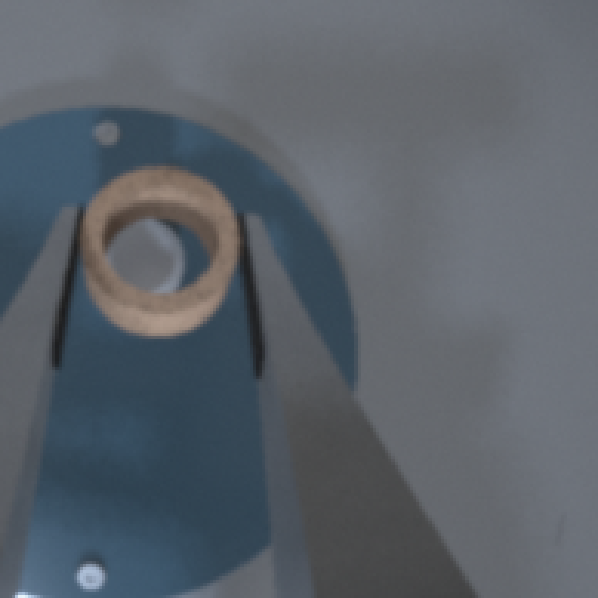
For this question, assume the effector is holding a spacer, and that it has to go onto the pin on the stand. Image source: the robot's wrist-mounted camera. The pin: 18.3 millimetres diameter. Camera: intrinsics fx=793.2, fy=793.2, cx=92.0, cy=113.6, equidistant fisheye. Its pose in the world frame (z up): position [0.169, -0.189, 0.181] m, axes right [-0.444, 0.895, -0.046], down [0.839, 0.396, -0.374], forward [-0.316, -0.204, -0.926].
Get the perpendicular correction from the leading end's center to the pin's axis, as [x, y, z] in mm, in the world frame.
[-2.6, -4.8, 0.0]
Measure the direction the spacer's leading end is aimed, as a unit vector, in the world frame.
[0.15, 0.07, -0.99]
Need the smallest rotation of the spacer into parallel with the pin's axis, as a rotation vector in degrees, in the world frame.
[-4, 8, 0]
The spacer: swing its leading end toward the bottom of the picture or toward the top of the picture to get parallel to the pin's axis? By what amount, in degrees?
9 deg up
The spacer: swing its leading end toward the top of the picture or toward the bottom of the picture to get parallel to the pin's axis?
Up
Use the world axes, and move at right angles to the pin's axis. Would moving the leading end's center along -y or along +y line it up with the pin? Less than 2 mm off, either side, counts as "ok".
-y
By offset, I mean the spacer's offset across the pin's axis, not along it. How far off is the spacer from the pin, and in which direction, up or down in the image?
4.4 mm down
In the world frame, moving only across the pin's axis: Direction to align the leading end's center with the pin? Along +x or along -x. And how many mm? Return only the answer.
2.6 mm -x
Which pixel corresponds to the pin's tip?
[138, 259]
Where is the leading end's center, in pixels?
[157, 266]
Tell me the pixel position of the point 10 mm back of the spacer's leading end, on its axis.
[159, 246]
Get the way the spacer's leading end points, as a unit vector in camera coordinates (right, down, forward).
[0.04, 0.52, 0.85]
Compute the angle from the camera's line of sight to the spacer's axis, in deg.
20
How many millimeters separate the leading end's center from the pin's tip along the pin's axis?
Can't tell exactly from nearly end-on: roughly 6 to 23 mm. A look from the side would help.
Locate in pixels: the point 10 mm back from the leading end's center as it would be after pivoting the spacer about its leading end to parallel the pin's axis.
[159, 255]
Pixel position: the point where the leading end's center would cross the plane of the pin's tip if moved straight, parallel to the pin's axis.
[155, 280]
